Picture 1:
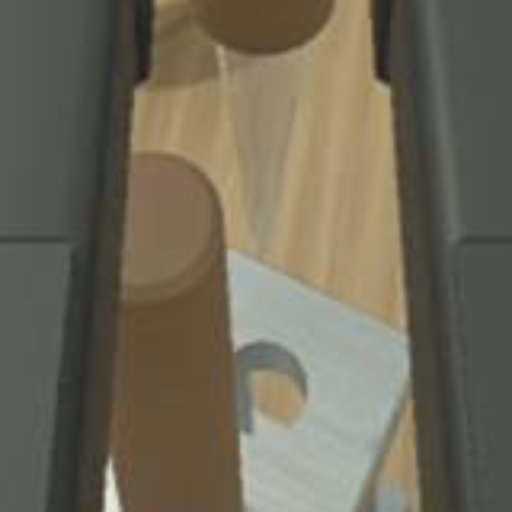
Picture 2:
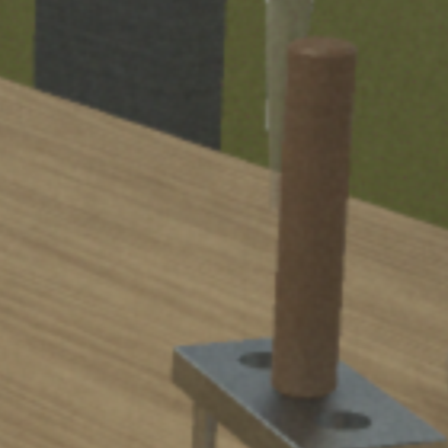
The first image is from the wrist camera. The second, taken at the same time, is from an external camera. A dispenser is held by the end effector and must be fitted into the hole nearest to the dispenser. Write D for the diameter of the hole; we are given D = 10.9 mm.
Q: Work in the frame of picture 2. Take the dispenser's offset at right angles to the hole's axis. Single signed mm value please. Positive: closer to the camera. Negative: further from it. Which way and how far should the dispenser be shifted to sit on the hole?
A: 0.8

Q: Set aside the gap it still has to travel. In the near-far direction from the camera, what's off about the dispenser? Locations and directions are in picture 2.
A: It's too far from the camera.
